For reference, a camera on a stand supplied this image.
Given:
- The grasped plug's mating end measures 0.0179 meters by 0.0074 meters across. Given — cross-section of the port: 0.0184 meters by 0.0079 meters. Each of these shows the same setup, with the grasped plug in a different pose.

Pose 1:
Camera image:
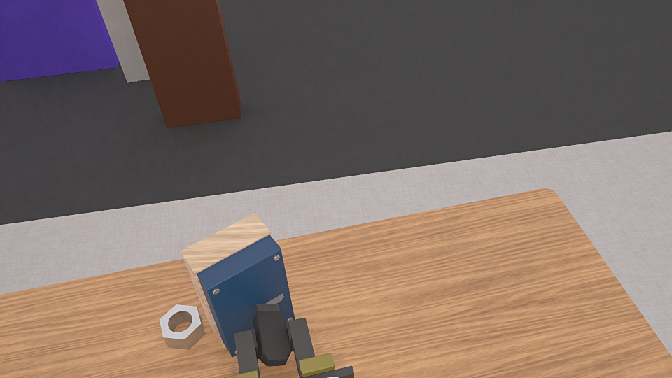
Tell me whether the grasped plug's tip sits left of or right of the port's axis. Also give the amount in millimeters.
6.7 mm left
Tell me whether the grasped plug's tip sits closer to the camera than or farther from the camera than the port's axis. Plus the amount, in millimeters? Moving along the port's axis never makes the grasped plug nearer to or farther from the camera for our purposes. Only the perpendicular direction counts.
5.6 mm closer

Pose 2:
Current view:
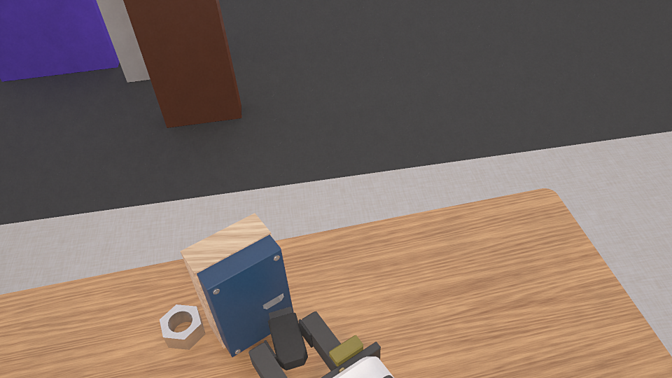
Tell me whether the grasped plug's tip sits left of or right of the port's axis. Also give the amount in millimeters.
0.5 mm left
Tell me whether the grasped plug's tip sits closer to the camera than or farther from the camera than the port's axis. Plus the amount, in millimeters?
2.9 mm closer
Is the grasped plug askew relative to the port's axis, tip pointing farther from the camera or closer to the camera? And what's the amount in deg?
10 degrees farther

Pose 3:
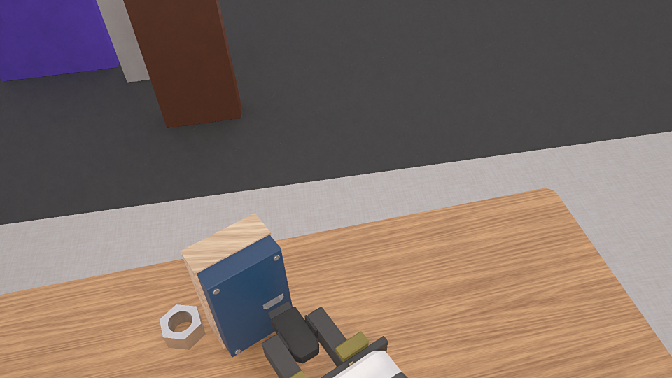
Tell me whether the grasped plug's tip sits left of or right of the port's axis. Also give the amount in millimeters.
0.1 mm left
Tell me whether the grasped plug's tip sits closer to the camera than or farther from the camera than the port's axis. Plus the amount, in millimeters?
0.1 mm farther
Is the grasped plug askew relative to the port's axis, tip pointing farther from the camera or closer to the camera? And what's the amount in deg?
1 degree farther
